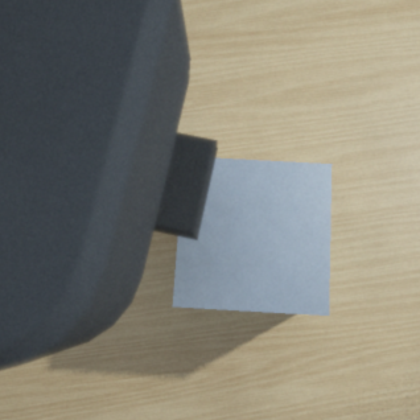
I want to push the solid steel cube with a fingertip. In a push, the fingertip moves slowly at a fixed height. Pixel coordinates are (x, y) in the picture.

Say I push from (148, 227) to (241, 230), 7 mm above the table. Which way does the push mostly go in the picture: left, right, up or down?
right

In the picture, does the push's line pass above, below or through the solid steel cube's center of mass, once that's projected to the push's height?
Above it

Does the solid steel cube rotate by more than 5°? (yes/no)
yes
